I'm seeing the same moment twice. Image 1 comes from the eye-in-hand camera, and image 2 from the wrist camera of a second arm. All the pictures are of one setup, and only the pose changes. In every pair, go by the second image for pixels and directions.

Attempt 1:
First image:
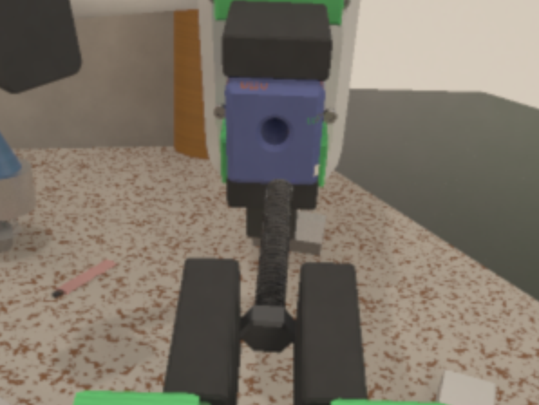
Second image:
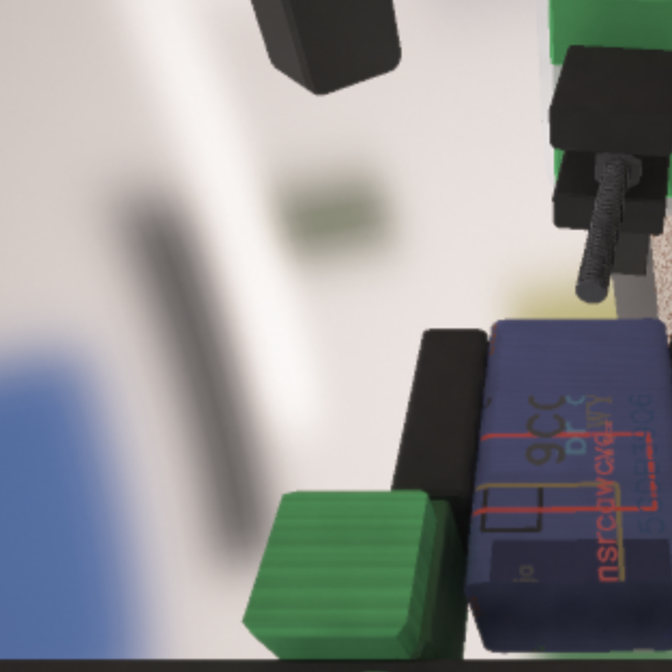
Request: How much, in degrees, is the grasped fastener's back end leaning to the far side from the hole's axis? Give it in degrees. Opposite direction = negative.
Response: -2
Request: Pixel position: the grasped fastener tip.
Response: (590, 293)
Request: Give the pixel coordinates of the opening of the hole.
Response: (568, 364)

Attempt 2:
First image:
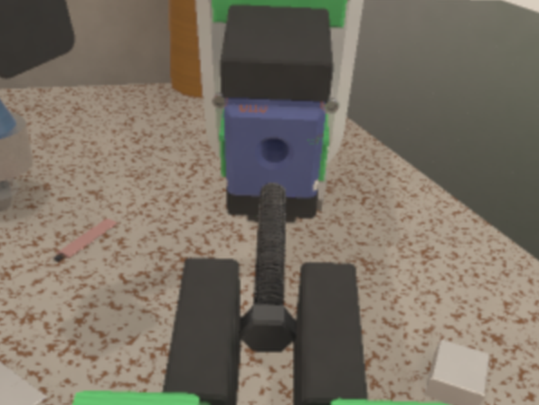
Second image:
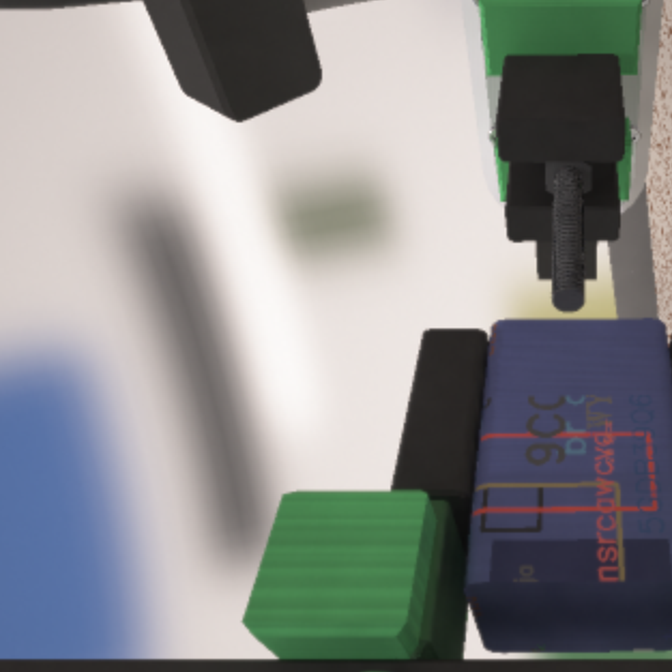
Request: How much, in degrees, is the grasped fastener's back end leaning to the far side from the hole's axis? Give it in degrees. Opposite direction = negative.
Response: 0
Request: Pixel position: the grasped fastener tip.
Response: (568, 301)
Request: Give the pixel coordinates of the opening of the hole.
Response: (568, 364)

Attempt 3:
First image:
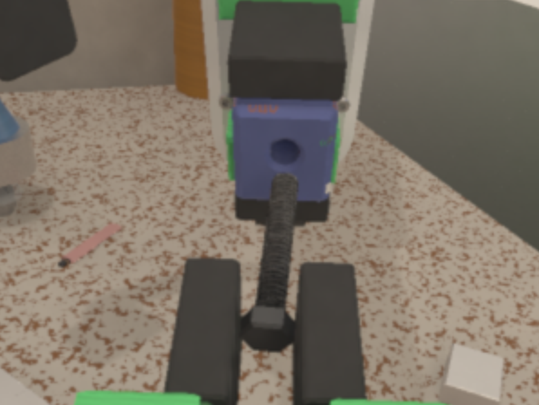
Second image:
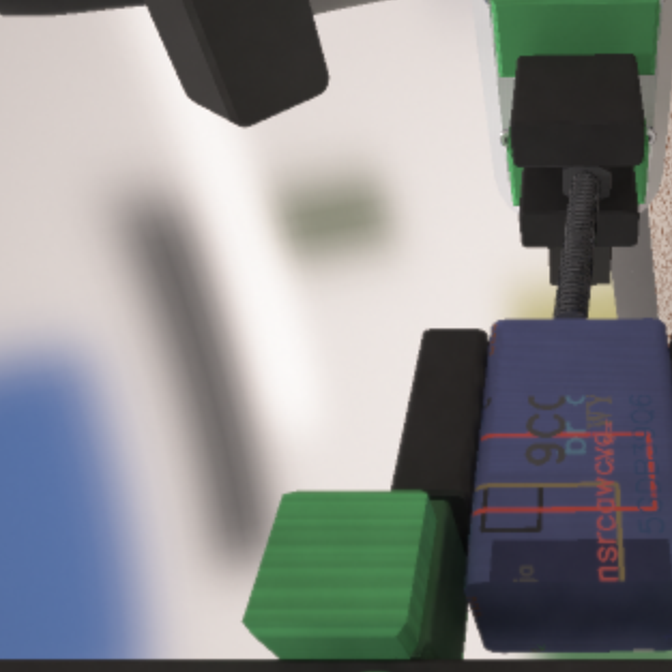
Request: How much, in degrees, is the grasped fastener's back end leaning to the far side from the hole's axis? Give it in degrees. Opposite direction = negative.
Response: -4
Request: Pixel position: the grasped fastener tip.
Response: (569, 323)
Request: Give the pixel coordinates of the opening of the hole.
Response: (568, 364)

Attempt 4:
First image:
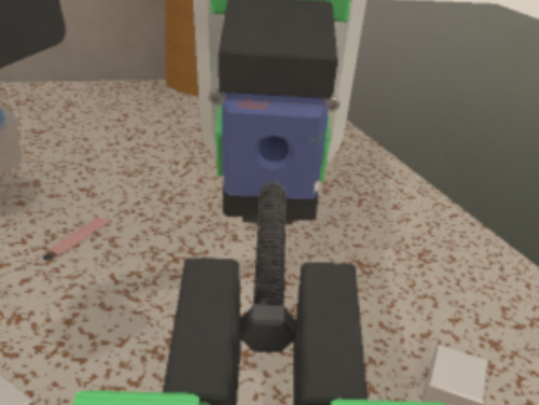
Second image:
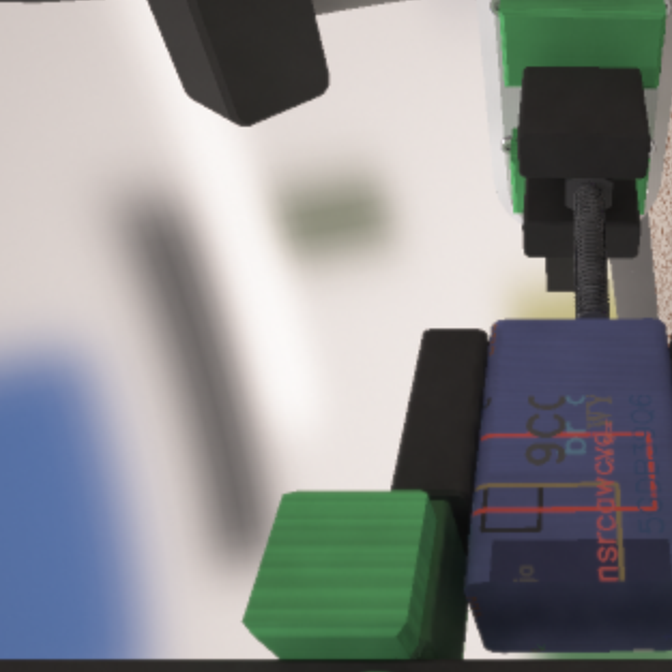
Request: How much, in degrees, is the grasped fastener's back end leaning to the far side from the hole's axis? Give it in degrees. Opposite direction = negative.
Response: 0
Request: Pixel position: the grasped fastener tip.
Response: (592, 324)
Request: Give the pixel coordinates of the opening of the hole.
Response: (568, 364)

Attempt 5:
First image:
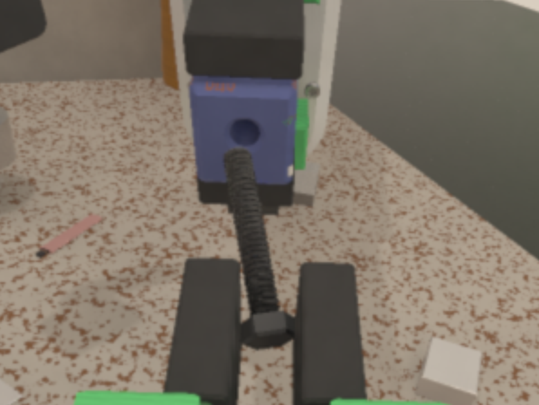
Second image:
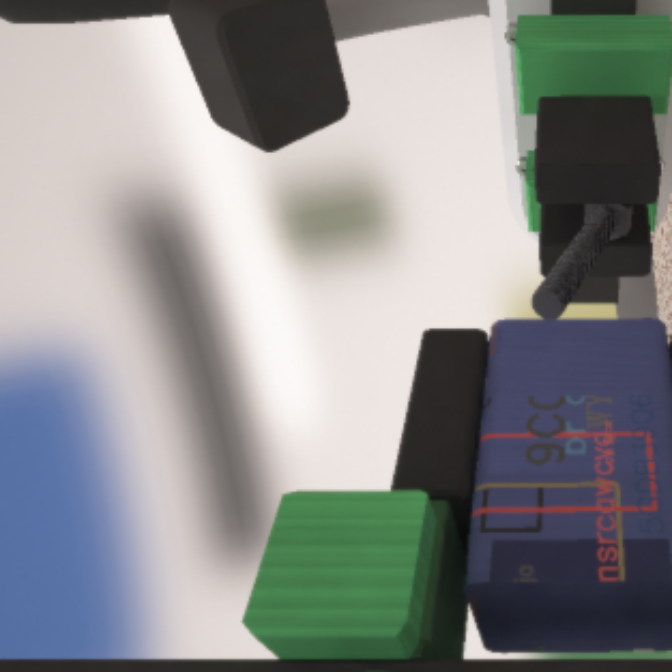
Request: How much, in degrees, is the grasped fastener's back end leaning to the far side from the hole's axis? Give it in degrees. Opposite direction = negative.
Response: 12
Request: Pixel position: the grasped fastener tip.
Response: (546, 305)
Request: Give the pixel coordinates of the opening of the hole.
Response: (568, 364)
